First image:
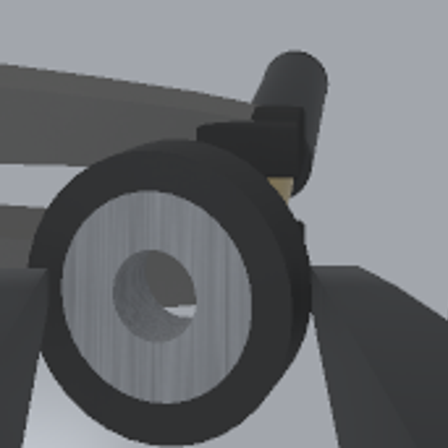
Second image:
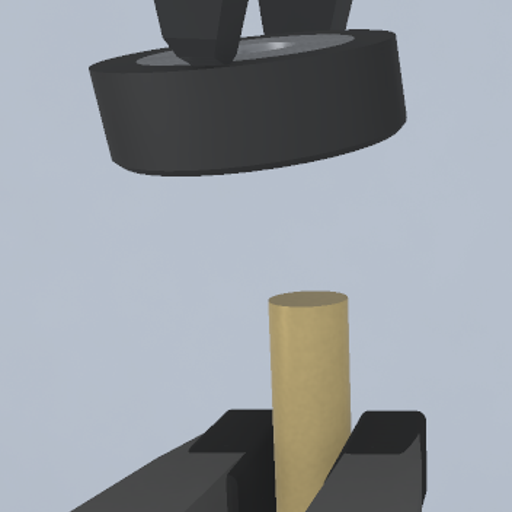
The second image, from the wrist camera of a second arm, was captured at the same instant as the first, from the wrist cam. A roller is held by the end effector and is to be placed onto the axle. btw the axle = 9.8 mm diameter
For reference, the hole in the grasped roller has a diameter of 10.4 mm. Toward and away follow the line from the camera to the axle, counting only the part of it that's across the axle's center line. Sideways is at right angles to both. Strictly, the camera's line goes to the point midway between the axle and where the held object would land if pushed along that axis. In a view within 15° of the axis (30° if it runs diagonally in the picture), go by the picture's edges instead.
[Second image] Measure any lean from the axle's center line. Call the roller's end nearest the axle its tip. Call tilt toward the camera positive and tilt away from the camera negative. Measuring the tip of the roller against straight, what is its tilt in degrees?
-9°
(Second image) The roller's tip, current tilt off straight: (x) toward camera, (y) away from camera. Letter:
y
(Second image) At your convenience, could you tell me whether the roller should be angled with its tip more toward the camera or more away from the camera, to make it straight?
Toward
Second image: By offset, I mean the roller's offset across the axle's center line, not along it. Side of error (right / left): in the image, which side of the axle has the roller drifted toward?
Left
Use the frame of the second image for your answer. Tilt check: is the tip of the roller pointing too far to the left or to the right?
right
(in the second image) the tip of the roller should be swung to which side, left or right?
left
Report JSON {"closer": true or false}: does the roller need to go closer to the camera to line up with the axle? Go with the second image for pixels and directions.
{"closer": false}
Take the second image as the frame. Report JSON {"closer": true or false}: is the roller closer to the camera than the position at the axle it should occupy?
{"closer": true}
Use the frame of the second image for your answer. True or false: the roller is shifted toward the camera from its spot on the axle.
True
